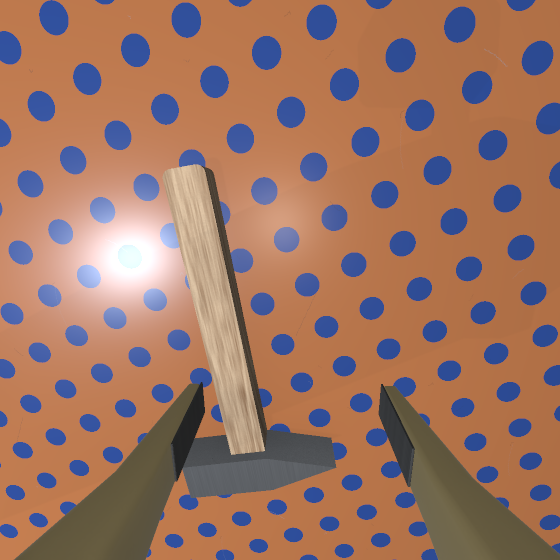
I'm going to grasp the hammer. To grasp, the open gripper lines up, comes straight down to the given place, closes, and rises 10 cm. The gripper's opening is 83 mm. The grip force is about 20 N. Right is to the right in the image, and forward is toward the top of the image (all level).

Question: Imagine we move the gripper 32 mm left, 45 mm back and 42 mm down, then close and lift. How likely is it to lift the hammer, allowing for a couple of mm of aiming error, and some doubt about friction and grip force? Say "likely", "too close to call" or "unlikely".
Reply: likely

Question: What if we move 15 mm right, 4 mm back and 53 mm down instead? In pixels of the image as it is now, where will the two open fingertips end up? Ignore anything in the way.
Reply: [249, 351] and [379, 352]

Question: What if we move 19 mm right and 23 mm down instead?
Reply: [249, 372] and [403, 373]
